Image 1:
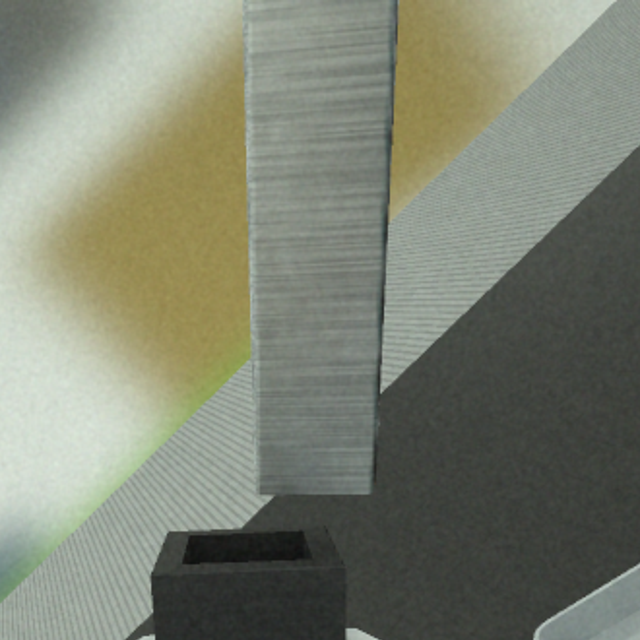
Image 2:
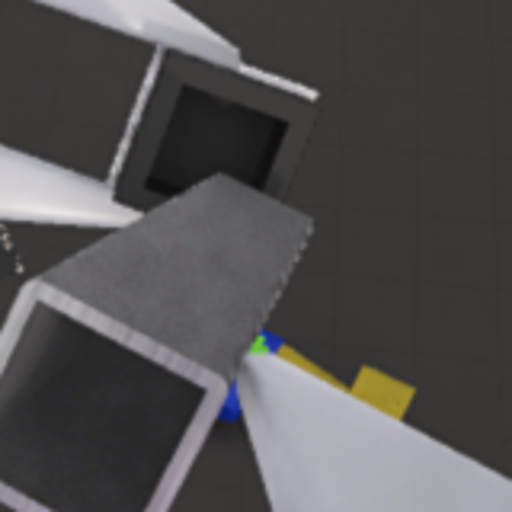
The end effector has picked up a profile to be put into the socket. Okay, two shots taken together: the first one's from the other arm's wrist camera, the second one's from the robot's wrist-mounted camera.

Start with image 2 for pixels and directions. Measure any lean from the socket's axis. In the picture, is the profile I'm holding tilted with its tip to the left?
No
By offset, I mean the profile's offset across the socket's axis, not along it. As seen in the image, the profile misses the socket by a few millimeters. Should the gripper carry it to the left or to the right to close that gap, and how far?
To the left, 4.2 mm
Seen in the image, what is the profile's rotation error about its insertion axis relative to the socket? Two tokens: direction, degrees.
clockwise 5
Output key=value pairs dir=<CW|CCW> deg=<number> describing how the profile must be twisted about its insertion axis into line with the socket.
dir=CCW deg=5
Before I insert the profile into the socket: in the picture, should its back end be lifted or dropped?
Dropped
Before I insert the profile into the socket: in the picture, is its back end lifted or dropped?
Lifted
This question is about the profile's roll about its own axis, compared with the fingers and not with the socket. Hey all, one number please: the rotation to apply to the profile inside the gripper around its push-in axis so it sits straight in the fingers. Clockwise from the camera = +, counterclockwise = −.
-27°
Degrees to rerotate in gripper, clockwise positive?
-27°
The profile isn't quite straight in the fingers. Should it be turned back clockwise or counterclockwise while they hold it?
It should be turned back counterclockwise, 27 degrees.
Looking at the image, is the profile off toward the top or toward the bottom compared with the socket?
It's off toward the bottom of the image.
